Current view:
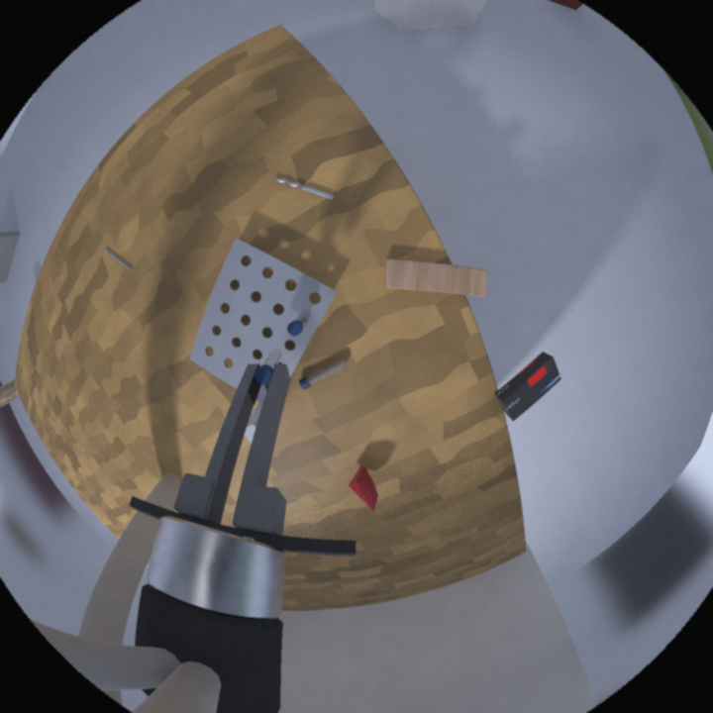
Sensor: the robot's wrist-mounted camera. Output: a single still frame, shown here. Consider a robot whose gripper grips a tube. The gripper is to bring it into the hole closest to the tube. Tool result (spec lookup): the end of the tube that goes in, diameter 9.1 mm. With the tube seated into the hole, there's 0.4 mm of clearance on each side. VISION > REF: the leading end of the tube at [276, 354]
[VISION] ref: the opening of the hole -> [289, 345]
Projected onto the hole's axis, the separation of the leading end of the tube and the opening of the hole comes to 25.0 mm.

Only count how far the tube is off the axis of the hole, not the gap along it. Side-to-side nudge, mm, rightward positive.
4.8 mm
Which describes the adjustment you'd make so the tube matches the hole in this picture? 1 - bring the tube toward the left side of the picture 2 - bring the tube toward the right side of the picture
2
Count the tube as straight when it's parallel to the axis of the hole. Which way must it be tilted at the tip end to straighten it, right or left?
right
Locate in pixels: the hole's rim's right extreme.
[295, 345]
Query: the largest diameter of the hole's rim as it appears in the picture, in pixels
12 px
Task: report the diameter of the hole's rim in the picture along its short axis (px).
11 px
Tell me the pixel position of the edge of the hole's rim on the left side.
[284, 345]
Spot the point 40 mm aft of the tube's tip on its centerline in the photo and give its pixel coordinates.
[266, 372]
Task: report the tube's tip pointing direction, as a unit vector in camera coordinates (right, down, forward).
[-0.14, -0.31, 0.94]
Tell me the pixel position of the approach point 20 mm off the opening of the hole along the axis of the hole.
[283, 352]
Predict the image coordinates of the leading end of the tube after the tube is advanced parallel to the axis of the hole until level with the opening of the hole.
[284, 345]
